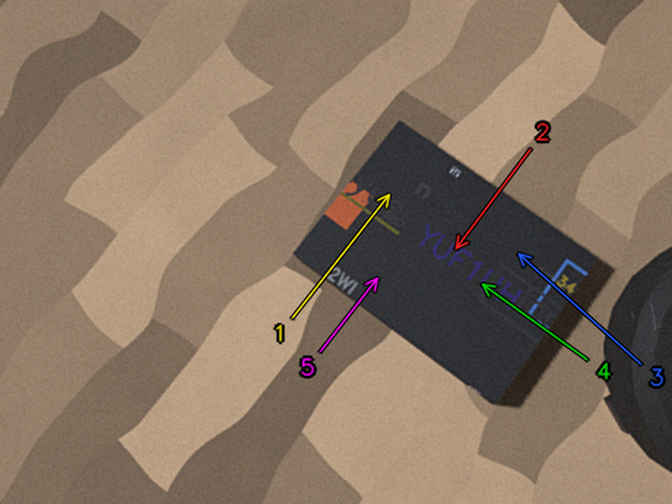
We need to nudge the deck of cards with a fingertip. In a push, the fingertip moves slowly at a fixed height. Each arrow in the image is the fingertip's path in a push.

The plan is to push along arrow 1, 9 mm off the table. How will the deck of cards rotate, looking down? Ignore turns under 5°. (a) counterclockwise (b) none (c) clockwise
c
